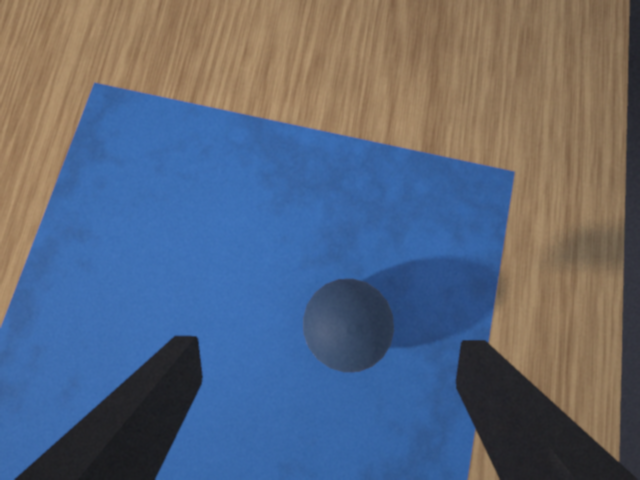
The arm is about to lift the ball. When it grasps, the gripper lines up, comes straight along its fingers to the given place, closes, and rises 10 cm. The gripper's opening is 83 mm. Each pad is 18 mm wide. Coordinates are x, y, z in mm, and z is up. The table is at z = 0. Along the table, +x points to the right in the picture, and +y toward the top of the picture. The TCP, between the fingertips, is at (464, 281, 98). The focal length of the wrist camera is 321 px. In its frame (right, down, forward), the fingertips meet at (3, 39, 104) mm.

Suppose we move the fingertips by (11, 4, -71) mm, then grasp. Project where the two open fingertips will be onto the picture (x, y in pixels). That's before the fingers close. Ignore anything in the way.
(273, 325) and (426, 327)

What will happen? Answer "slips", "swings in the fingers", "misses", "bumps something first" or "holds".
holds

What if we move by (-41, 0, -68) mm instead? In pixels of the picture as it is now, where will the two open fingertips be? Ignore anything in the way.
(175, 332) and (330, 334)
